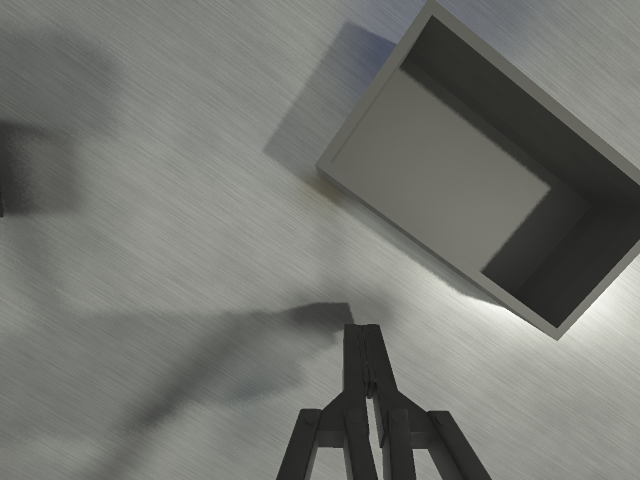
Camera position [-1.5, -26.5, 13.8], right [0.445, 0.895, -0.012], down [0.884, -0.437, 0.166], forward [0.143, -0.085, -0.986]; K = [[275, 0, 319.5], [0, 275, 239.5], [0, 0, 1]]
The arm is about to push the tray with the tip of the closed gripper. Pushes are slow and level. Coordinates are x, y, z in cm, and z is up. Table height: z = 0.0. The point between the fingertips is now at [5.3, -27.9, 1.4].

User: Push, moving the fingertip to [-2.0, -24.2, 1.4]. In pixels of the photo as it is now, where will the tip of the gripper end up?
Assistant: [365, 158]

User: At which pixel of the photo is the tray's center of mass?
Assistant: [470, 186]

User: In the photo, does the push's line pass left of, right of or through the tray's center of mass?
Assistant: Left of it

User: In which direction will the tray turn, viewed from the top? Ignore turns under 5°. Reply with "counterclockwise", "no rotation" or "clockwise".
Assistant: clockwise
